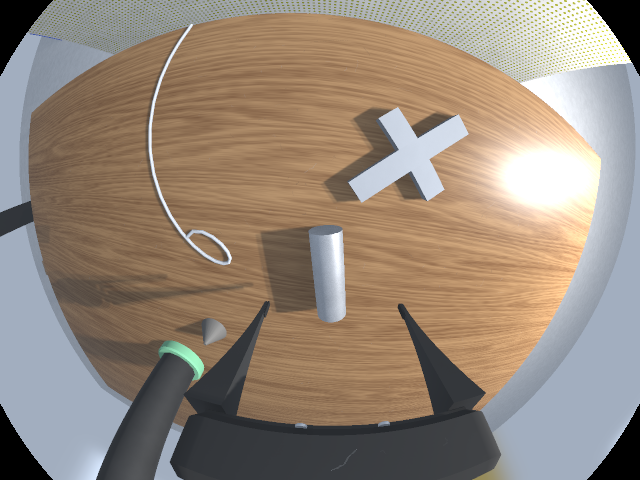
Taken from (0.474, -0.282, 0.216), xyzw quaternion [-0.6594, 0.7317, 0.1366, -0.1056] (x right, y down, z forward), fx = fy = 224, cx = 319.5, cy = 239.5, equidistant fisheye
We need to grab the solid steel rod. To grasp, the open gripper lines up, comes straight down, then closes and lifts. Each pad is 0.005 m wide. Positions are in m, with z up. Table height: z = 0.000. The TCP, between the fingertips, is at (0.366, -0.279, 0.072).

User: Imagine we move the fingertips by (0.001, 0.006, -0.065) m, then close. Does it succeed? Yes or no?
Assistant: Yes
